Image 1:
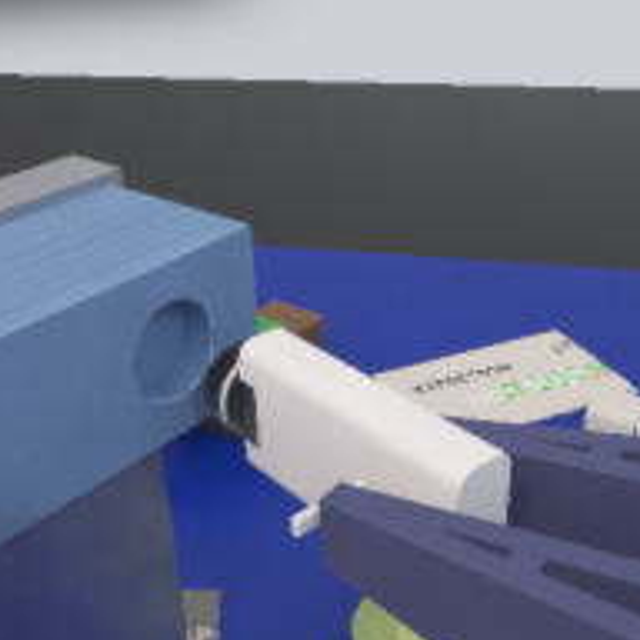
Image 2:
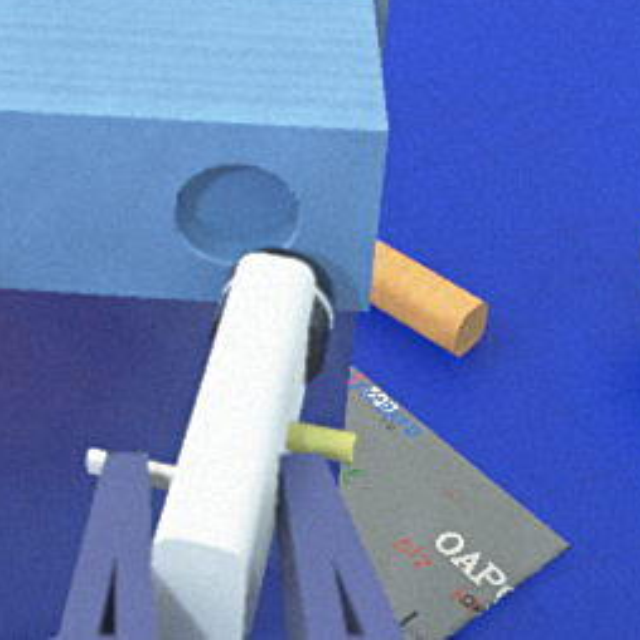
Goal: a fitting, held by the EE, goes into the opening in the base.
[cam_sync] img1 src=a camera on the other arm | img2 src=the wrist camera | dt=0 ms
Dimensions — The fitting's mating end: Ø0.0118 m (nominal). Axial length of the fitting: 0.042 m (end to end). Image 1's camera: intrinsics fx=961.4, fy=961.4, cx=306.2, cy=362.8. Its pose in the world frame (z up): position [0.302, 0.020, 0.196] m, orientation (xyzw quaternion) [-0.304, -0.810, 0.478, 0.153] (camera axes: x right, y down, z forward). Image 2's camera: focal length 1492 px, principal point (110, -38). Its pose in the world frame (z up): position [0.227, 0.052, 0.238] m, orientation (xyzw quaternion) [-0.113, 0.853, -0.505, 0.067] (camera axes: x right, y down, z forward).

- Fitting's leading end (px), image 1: (239, 379)
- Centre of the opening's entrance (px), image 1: (176, 351)
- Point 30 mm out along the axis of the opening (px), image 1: (360, 428)
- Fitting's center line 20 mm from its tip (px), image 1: (340, 444)
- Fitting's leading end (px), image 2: (282, 289)
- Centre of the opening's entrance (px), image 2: (236, 216)
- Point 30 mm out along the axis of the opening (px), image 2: (229, 421)
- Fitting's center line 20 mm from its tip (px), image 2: (246, 426)
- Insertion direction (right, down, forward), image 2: [0.09, -0.48, 0.87]
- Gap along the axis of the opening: 5.9 mm
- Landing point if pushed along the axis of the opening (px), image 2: (282, 253)
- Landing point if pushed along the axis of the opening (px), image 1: (208, 366)

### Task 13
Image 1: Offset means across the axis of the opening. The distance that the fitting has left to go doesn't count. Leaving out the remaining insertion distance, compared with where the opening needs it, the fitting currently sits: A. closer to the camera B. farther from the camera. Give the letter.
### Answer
B

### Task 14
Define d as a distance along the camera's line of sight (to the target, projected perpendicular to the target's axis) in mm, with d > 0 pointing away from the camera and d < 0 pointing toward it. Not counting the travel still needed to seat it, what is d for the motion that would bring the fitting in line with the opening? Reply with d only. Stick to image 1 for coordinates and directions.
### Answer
-7.0

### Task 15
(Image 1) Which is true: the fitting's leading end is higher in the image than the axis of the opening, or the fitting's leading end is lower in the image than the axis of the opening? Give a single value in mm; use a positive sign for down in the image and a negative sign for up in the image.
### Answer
0.2

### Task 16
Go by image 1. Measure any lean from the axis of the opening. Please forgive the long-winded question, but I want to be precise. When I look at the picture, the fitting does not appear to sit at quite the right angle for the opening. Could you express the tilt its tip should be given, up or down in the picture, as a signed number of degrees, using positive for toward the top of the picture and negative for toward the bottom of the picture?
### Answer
-6.9°

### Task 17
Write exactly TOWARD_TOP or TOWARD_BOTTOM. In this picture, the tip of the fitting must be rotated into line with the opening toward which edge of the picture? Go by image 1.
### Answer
TOWARD_BOTTOM

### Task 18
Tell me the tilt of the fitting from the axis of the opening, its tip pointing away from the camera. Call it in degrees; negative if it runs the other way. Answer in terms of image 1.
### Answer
7.4

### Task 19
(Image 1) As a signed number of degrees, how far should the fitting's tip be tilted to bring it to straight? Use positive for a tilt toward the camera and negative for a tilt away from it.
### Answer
+7.4°

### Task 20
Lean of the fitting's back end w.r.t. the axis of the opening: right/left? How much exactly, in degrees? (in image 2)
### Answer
10.1° left

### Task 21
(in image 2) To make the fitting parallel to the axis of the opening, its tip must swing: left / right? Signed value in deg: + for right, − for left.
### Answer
-10.1
